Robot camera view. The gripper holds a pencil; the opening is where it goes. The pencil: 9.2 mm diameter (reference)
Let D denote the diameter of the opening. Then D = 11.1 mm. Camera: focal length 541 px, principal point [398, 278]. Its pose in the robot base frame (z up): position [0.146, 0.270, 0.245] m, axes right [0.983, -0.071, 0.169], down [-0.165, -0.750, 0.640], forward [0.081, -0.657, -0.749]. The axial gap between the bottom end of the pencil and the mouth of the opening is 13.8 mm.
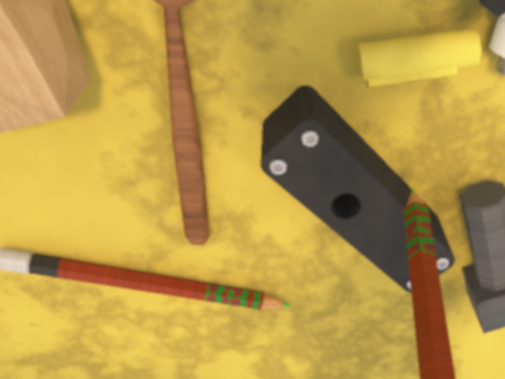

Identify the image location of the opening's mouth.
[346, 206]
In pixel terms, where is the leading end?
[413, 190]
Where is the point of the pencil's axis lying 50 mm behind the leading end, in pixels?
[426, 287]
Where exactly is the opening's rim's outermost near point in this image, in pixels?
[342, 194]
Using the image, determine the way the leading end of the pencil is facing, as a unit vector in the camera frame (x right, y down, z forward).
[-0.05, -0.65, 0.76]
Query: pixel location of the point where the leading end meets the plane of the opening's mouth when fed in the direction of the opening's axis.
[406, 170]
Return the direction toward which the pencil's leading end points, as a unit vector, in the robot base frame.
[0.12, -0.01, -0.99]
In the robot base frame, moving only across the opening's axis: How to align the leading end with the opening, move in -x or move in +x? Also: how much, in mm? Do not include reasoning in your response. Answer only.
-x, 23.4 mm
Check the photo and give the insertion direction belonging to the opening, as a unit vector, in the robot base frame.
[0.00, 0.00, -1.00]
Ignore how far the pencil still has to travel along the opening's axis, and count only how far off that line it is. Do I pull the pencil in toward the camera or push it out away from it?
Push it out away from the camera, 8.1 mm.
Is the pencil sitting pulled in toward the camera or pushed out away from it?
Pulled in toward the camera, 8.1 mm.
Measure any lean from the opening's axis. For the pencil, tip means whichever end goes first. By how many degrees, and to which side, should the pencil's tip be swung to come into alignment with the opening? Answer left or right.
7 degrees, left
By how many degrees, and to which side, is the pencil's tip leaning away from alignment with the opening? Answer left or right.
7 degrees, right
